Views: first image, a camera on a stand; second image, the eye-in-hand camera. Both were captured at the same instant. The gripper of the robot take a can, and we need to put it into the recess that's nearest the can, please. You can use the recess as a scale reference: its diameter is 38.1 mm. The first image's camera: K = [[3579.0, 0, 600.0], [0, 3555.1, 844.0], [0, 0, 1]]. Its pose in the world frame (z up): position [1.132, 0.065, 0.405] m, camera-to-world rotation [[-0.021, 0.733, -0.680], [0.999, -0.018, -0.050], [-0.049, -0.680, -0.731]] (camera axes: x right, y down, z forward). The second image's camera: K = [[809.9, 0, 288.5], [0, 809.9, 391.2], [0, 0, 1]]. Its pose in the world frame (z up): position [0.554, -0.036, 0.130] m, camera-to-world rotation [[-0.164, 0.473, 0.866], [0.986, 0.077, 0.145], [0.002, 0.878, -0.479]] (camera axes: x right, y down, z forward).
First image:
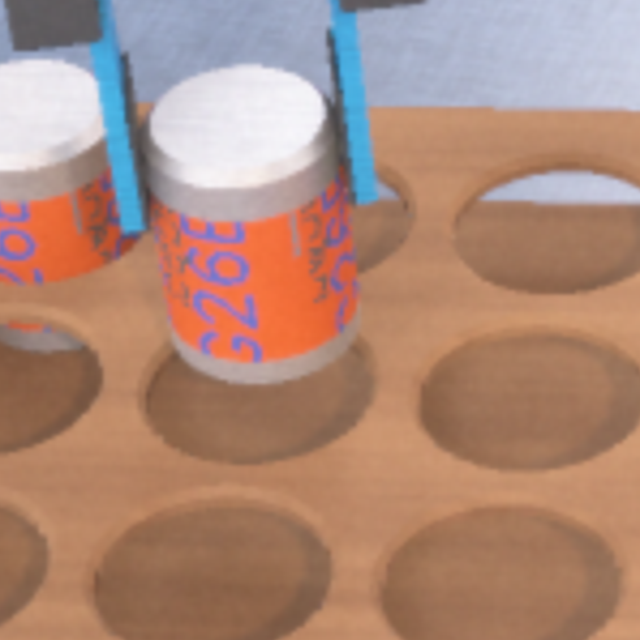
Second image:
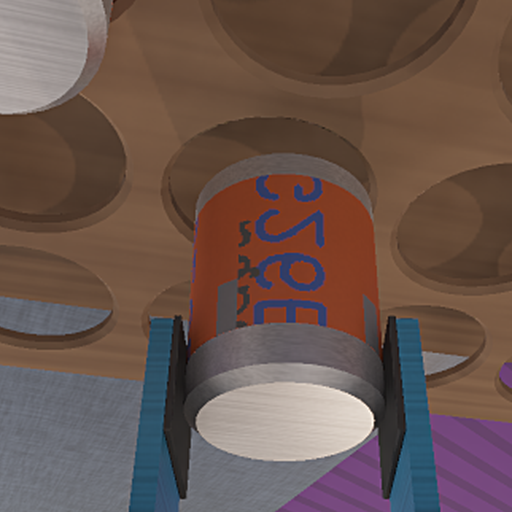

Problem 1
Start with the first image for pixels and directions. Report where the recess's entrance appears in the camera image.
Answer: (258, 384)
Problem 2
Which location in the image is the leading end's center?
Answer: (268, 331)
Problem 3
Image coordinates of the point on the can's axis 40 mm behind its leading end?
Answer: (239, 134)
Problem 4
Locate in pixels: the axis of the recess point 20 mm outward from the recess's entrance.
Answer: (243, 289)
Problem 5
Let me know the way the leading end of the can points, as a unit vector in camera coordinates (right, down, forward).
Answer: [0.04, 0.68, 0.73]
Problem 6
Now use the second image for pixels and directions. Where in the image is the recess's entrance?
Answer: (269, 199)
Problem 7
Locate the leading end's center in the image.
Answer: (283, 209)
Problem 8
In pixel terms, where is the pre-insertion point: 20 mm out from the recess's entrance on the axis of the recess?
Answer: (268, 285)
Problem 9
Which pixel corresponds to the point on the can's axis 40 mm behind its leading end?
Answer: (284, 406)
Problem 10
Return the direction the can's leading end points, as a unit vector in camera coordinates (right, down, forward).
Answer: [-0.01, -0.88, 0.48]
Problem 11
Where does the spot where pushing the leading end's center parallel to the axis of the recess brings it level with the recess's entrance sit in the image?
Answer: (283, 181)
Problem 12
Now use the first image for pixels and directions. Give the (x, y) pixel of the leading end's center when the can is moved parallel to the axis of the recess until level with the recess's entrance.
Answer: (272, 363)
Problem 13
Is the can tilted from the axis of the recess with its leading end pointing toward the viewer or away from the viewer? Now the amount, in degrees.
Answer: 0 deg
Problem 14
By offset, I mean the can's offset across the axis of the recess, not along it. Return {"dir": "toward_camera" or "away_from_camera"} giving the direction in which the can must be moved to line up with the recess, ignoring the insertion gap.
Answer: {"dir": "toward_camera"}
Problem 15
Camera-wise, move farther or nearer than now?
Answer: Nearer
